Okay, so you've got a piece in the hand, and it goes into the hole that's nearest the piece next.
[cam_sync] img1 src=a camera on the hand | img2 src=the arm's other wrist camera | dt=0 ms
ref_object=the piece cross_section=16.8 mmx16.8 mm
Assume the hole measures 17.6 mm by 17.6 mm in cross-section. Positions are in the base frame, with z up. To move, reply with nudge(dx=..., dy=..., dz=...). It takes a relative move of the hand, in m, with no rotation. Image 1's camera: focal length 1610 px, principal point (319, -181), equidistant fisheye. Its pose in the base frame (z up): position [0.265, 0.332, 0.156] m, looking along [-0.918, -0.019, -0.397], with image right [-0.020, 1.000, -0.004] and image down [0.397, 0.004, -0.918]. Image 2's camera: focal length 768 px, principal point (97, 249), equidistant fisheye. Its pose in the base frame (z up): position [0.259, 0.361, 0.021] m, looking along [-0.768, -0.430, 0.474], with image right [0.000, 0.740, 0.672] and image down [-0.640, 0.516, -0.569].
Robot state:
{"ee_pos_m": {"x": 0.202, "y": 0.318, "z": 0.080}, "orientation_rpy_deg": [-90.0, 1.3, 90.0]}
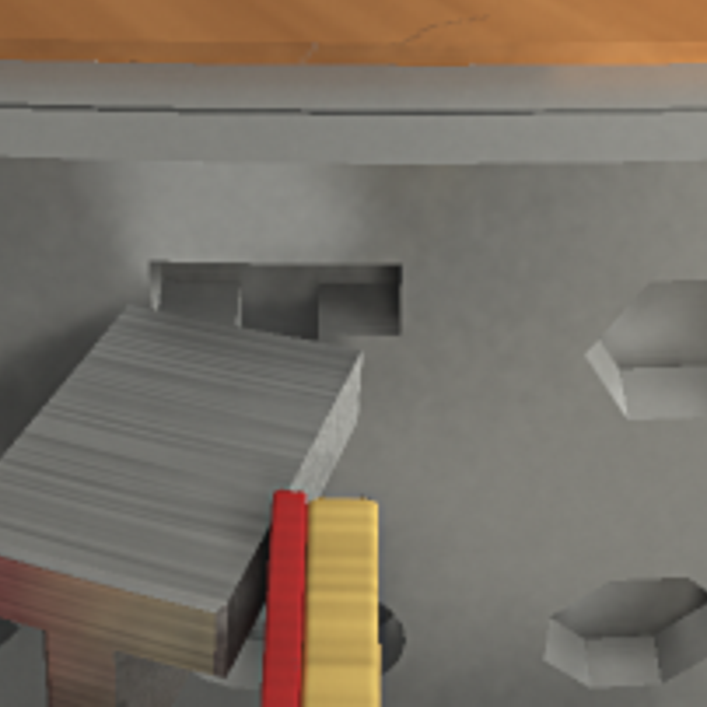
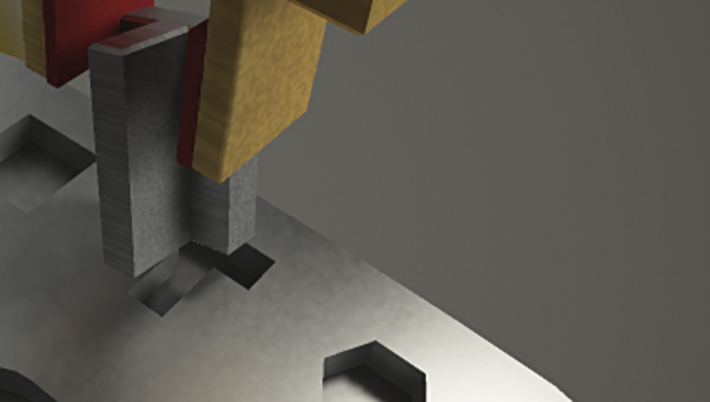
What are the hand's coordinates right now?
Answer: {"x": 0.202, "y": 0.318, "z": 0.080}
